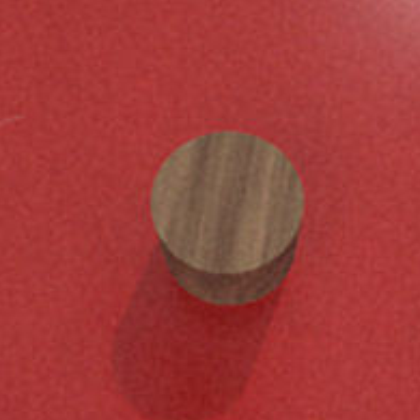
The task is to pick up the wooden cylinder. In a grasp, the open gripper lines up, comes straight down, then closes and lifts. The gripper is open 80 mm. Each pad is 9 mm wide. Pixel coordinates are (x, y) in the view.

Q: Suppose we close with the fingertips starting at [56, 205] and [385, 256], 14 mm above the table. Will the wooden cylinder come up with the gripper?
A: Yes
